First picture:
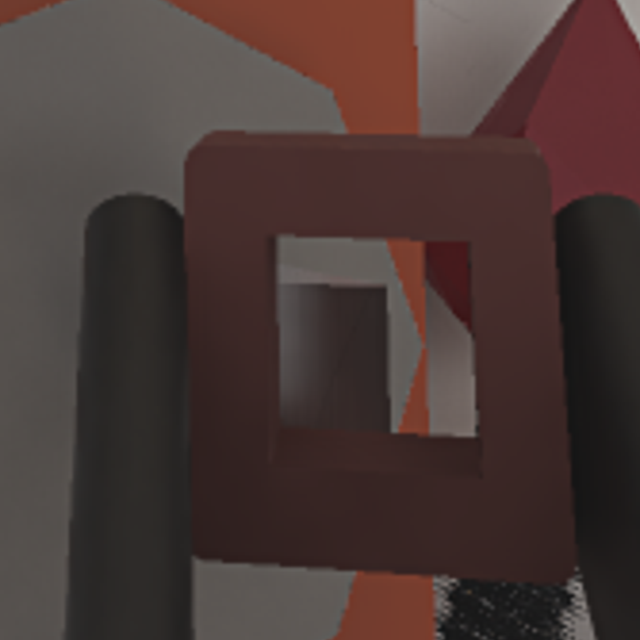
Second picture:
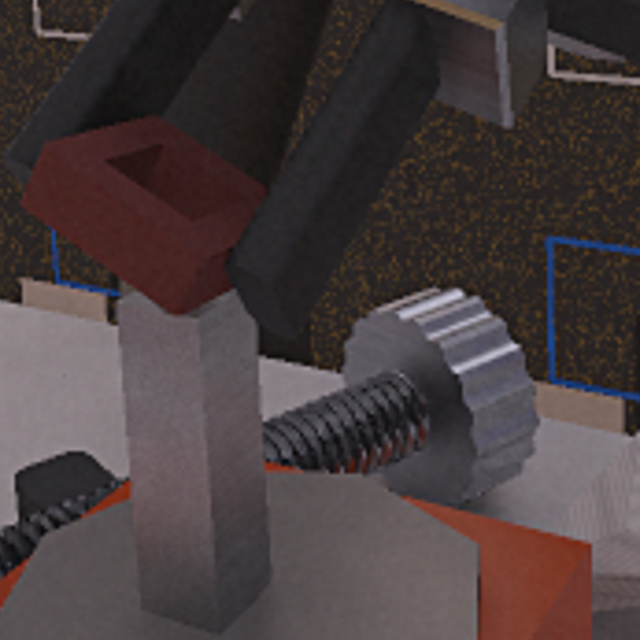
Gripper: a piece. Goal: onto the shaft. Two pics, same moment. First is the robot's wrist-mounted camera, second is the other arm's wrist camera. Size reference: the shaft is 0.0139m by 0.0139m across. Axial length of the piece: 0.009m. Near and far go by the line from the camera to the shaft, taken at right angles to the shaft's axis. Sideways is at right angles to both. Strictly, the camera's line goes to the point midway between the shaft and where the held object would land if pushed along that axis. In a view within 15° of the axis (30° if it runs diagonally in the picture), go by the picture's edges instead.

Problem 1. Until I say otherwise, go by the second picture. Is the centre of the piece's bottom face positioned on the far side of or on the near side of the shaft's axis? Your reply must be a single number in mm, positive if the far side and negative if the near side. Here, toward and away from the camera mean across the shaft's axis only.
-3

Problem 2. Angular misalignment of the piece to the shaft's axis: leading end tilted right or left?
left

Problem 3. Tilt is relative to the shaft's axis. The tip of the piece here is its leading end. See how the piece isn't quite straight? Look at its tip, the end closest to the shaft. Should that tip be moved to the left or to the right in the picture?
Right

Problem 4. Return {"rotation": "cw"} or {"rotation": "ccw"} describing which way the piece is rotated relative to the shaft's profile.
{"rotation": "ccw"}

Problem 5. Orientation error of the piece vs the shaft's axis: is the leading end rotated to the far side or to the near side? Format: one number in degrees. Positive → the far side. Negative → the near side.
+10

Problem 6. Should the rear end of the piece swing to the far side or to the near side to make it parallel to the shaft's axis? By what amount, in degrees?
10 deg to the far side

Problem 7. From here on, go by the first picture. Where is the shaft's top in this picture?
[313, 378]

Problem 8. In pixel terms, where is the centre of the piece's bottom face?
[374, 322]

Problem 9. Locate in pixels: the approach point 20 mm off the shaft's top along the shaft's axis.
[420, 417]

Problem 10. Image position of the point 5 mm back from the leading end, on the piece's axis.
[372, 338]

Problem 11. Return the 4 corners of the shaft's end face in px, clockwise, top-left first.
[235, 282], [387, 285], [391, 477], [233, 479]

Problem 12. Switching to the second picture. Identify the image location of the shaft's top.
[185, 291]

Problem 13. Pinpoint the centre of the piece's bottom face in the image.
[152, 236]

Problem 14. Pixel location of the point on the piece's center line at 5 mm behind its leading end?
[166, 205]

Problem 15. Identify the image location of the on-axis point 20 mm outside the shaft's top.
[175, 155]

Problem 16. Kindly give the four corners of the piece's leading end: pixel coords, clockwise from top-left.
[15, 203], [132, 166], [278, 266], [176, 320]

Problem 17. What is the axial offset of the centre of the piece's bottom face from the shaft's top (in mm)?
10

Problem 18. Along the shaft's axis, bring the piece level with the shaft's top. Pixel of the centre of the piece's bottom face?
[157, 303]

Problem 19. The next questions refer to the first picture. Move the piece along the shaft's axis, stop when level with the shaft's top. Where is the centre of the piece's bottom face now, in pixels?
[325, 310]

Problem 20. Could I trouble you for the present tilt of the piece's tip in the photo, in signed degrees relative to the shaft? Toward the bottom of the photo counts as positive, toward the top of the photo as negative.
-14°

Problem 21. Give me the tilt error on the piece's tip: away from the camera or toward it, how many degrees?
Away from the camera, 24°

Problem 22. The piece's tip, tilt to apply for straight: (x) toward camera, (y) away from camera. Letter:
x
